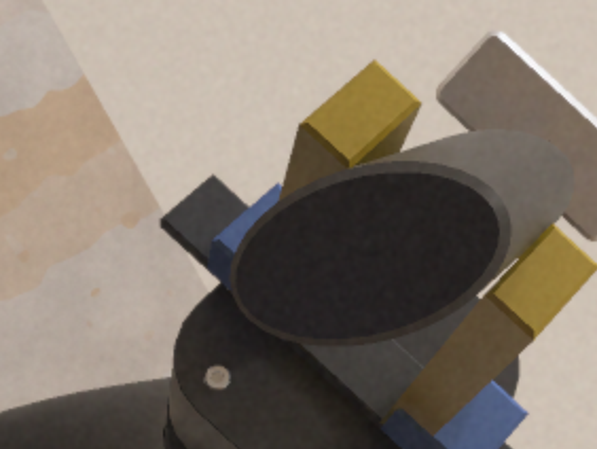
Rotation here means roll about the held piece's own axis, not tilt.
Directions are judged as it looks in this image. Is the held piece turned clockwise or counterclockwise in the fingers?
Clockwise

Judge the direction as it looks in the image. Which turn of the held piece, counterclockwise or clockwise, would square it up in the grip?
Counterclockwise

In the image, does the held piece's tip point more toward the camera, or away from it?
Toward
